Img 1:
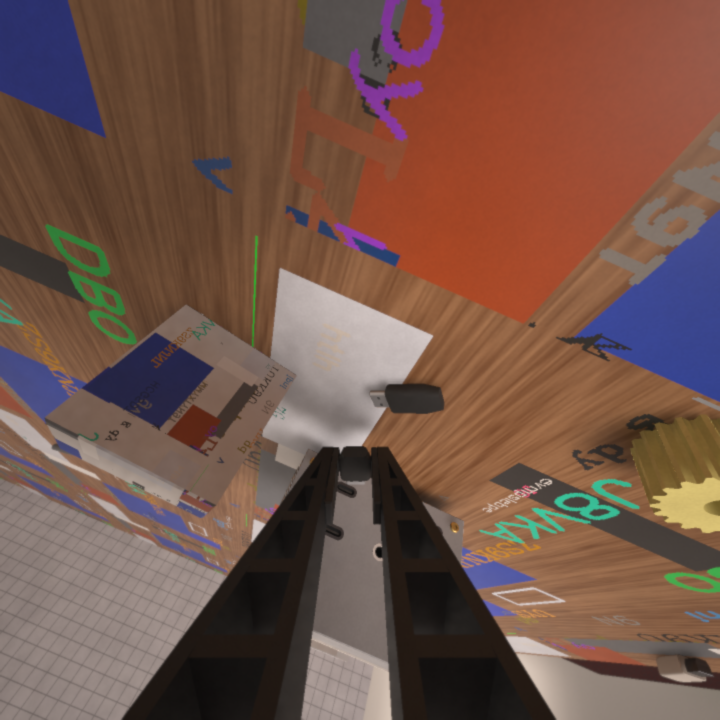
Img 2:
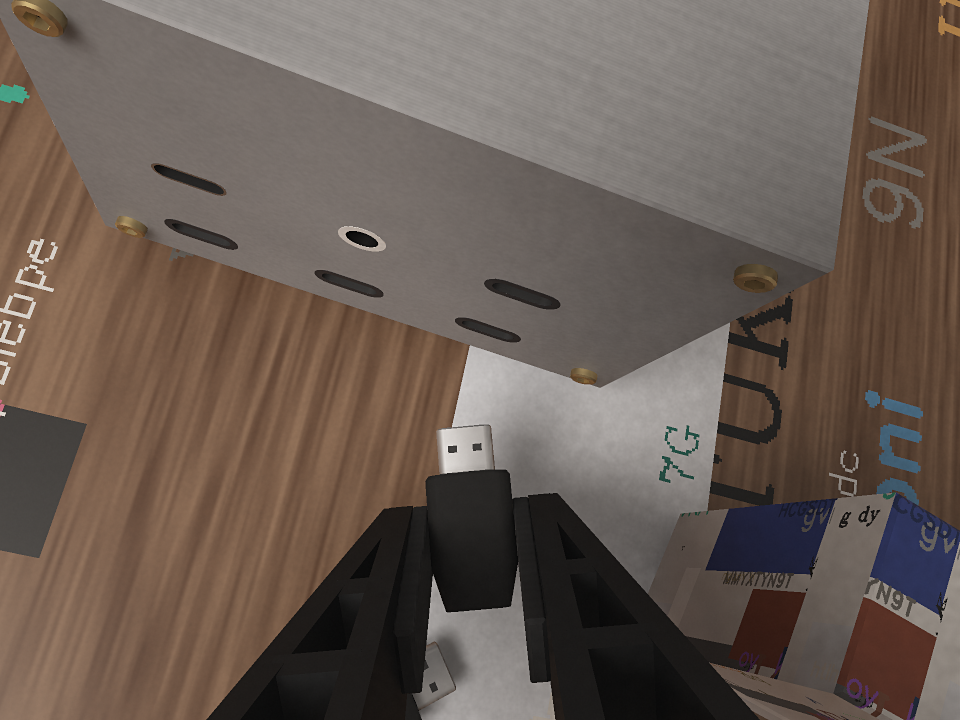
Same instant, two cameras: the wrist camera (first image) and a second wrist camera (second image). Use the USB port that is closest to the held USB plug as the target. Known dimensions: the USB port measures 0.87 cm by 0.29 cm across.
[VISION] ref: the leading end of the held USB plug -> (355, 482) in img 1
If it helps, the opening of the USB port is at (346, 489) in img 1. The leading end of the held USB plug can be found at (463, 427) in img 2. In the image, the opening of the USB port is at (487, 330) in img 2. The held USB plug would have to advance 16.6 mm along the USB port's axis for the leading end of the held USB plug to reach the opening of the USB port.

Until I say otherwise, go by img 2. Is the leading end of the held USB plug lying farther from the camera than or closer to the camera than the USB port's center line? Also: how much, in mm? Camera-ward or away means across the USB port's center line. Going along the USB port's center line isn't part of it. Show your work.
Img 2: tip at (463, 427), USB port at (487, 330)
Img 1: tip at (355, 482), USB port at (346, 489)
Let g be the gap along the axis, d the offset away from img 2's camera, and s the offset to the right in img 2
s ≈ 0.2 mm
In img 2 it looks 15.1 mm out along the axis: 0.94 g + 0.33 d = 15.1
In img 1 it looks 5.1 mm out along the axis: 0.4 g + 0.76 d - 0.52 s = 5.1
Solving: g = 16.8 mm, d = -2.0 mm
Final answer: closer, 2.0 mm
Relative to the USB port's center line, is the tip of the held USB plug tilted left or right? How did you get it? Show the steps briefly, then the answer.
Tip at (463, 427)
20 mm back along its center line: (474, 563)
If it were straight, that would be at (427, 559)
The difference has a component of 46.7 px right
At about 6.95 px/mm, that's 46.7 / 6.95 = 6.7 mm
Its rear end leans asin(6.7 / 20) = 20° that way, so its tip points left
Final answer: left
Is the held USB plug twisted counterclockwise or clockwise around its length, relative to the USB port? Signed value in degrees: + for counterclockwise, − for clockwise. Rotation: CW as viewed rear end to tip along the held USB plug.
17
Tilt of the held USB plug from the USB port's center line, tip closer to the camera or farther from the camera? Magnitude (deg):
closer, 3°
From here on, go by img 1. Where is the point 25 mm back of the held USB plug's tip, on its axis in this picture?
(354, 453)
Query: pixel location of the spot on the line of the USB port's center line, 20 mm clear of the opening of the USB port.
(359, 475)
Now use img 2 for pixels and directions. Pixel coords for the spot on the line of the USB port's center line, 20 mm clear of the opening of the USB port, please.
(455, 450)
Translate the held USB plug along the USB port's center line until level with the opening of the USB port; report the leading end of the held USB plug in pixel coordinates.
(490, 326)
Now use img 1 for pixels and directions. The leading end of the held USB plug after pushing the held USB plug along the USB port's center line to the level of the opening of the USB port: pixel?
(344, 493)
